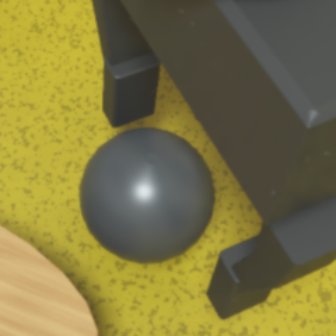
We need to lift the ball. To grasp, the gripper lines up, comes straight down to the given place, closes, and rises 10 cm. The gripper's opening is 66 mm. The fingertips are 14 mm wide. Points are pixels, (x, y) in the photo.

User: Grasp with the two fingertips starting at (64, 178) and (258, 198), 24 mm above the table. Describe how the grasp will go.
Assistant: It's held firmly, and lifts cleanly.
